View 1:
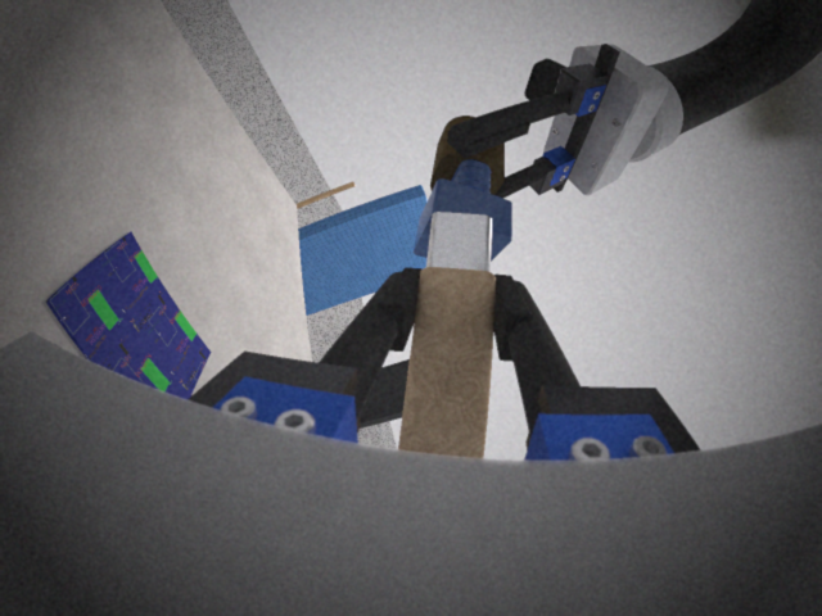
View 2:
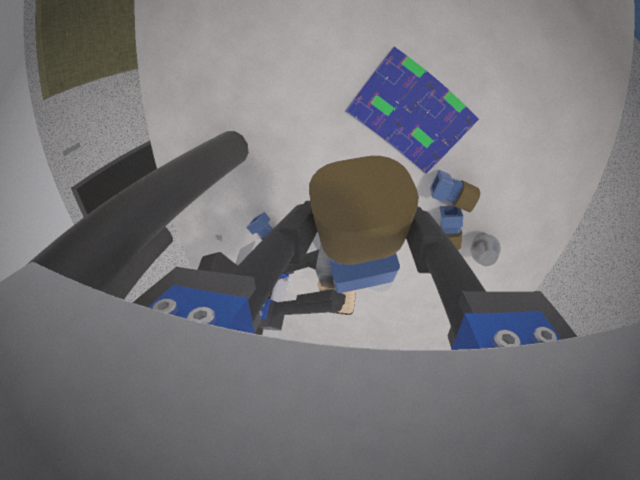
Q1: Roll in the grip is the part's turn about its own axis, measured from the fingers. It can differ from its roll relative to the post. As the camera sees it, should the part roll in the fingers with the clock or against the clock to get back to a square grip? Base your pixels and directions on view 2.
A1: with the clock
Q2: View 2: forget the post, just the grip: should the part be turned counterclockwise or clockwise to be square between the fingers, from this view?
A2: clockwise
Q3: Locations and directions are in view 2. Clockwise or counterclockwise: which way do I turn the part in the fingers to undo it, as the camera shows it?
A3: clockwise
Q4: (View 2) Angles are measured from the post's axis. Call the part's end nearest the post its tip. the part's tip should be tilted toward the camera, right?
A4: yes
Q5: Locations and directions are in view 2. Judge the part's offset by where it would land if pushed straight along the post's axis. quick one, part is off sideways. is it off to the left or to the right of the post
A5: to the right
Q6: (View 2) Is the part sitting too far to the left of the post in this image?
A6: No
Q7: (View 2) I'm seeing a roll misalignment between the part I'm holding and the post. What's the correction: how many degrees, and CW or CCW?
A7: 18.6° CW
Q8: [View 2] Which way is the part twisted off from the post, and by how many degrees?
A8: Counterclockwise, 18.6°
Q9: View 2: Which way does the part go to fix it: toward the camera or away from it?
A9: Away from the camera, 1.8 mm.
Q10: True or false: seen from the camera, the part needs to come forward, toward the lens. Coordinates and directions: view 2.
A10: False
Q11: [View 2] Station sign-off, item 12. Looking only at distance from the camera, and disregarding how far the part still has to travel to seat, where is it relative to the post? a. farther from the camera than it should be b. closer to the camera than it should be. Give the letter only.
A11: b
